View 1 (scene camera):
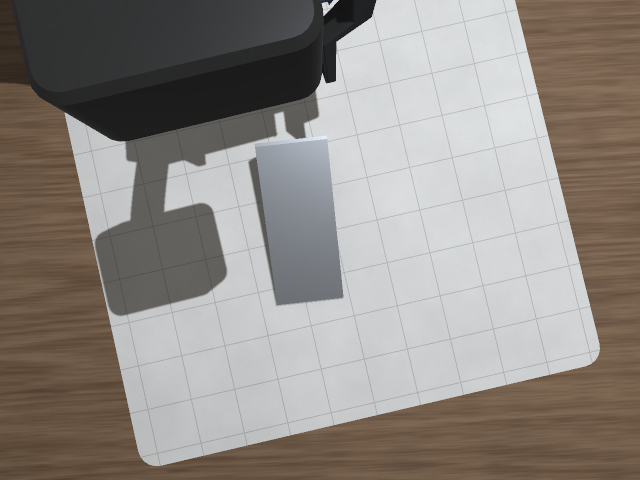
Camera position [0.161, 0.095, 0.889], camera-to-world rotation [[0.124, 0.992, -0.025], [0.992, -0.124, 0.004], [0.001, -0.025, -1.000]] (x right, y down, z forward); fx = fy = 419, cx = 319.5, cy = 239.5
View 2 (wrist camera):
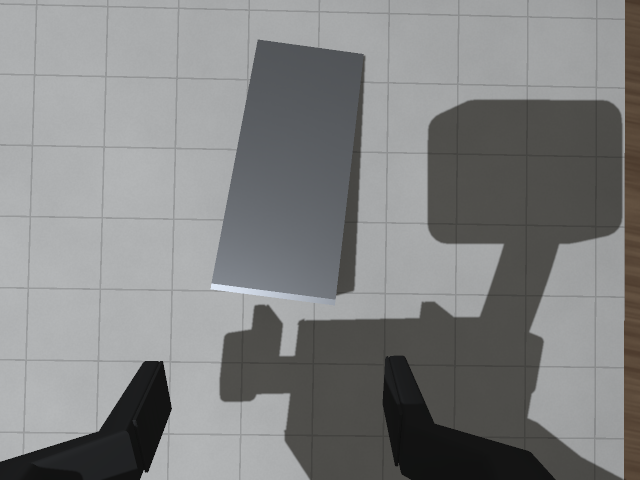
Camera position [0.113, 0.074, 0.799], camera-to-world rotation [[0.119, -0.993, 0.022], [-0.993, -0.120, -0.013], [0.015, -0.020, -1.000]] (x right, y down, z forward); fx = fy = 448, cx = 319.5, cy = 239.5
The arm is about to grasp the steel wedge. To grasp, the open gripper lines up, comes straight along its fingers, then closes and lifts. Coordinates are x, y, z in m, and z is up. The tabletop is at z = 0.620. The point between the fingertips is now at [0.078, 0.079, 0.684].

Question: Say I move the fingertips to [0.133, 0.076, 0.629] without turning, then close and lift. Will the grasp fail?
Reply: Yes
